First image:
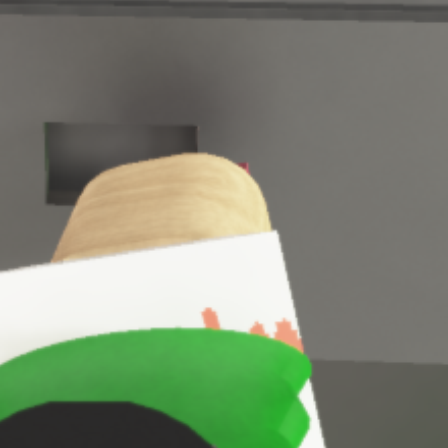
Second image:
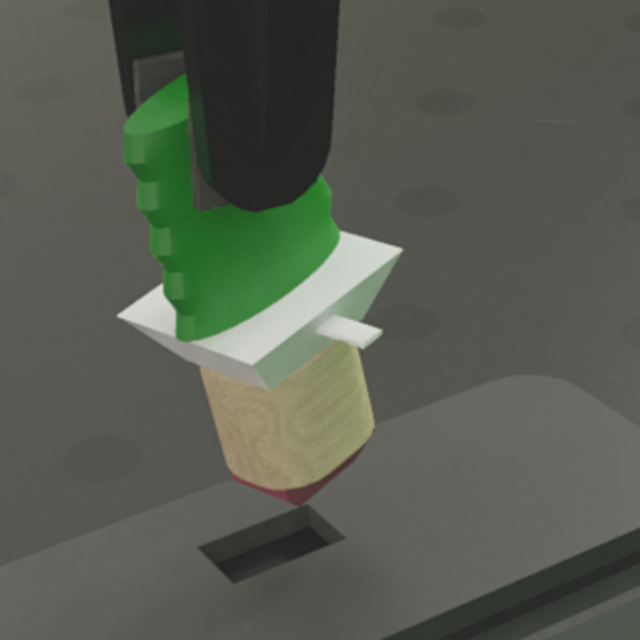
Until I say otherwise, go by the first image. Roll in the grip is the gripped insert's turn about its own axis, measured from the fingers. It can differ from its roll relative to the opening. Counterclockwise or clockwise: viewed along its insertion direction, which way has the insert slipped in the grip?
It has slipped counterclockwise in the grip.

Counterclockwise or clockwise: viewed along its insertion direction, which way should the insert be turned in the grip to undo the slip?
It should be turned clockwise in the grip.

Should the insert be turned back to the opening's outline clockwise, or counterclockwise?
clockwise

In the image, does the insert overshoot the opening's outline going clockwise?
No.

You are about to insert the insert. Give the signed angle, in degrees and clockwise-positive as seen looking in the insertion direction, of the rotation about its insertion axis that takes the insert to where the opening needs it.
+17°

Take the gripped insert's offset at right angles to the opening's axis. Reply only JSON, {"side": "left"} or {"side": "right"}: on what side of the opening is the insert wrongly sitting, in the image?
{"side": "right"}

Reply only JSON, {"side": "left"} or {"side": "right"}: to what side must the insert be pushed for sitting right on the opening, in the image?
{"side": "left"}

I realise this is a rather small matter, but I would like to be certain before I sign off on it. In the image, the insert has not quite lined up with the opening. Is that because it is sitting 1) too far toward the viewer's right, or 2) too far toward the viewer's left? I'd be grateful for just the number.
1

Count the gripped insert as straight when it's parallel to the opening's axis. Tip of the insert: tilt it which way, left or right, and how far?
8° to the left

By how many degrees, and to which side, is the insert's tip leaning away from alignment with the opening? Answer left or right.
8 degrees, right

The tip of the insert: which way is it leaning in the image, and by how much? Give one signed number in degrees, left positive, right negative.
-8°
